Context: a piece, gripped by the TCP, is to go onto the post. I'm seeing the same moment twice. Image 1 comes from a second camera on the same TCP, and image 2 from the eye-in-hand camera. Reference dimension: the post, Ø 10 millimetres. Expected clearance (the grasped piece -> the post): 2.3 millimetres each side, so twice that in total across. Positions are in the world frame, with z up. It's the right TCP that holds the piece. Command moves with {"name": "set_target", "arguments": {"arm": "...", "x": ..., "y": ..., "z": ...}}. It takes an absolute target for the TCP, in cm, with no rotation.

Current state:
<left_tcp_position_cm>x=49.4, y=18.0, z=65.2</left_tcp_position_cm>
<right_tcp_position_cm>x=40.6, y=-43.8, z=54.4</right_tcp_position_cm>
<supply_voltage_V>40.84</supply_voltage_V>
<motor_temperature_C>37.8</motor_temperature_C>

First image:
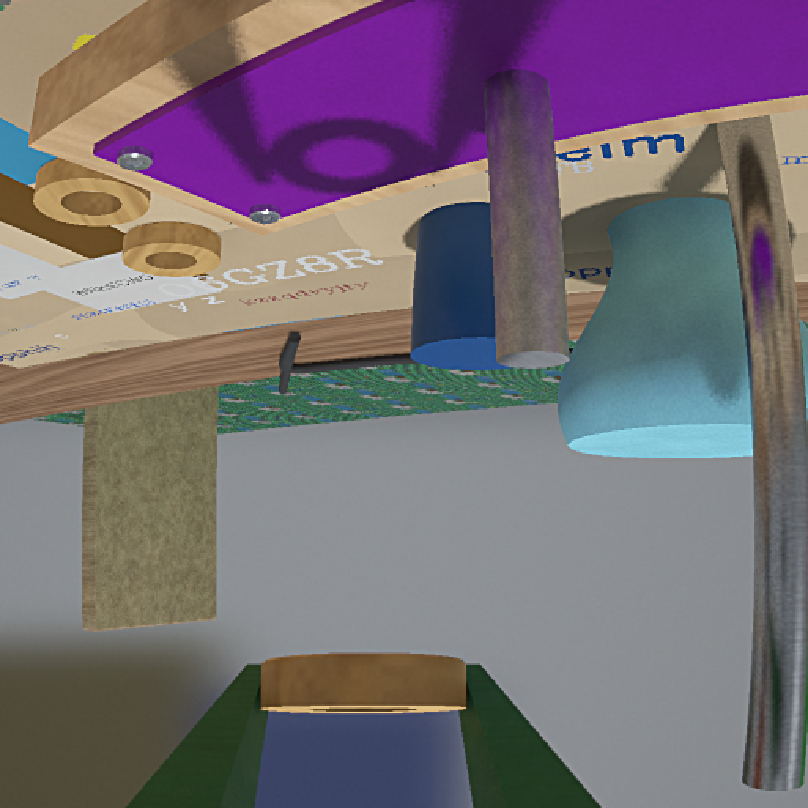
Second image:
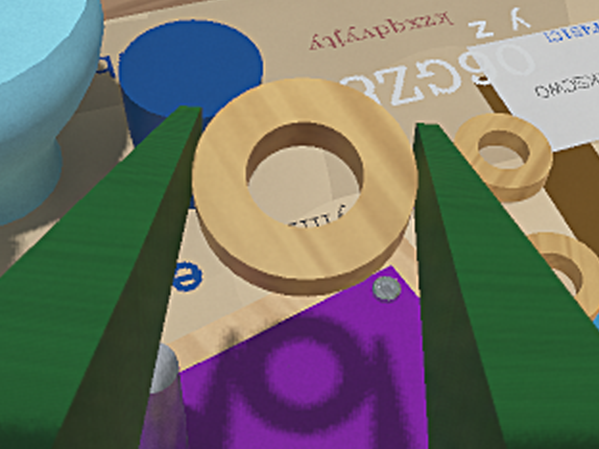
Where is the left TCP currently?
x=49.4, y=18.0, z=65.2
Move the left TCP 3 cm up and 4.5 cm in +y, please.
{"name": "set_target", "arguments": {"arm": "left", "x": 49.4, "y": 22.5, "z": 68.2}}
